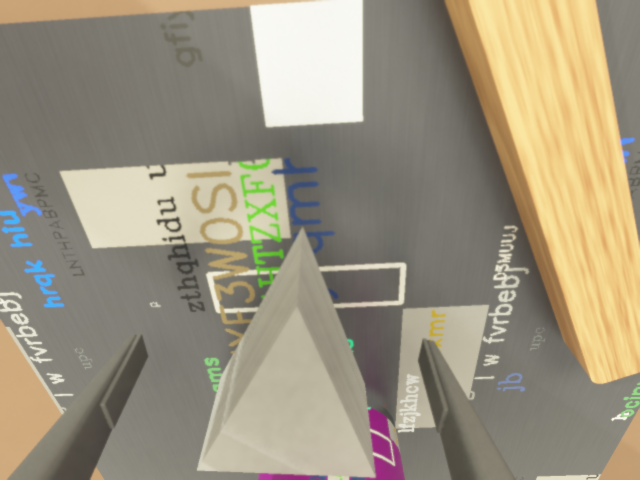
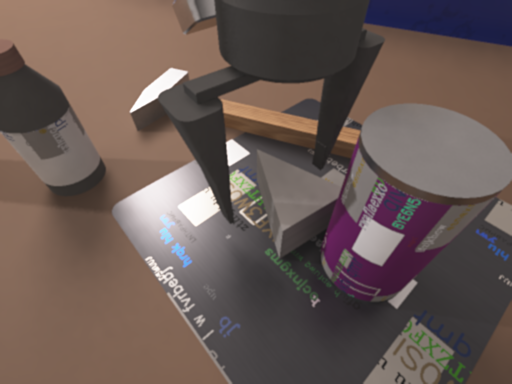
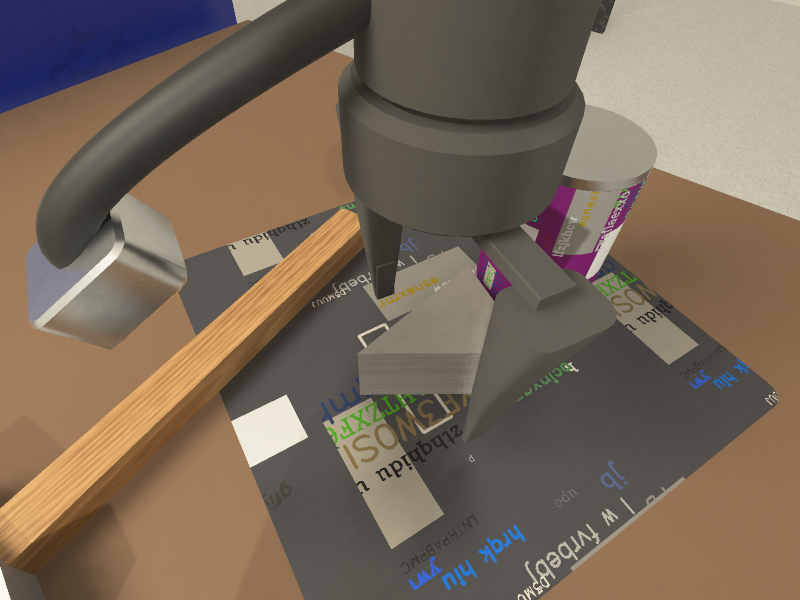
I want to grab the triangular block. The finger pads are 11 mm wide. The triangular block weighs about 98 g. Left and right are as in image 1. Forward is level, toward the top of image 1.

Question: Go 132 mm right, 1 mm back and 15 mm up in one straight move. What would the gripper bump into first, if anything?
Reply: The triangular block
